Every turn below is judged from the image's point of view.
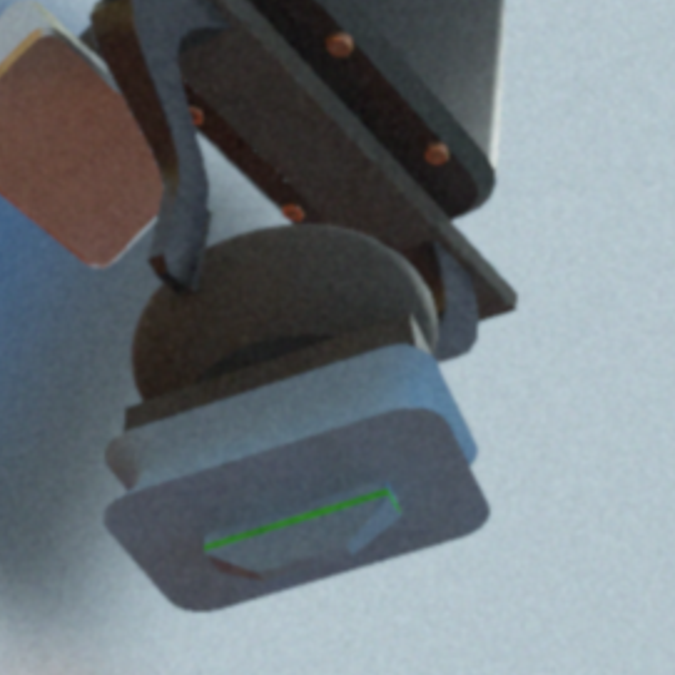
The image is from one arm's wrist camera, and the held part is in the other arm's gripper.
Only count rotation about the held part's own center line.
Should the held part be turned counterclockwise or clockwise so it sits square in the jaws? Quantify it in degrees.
15 deg counterclockwise
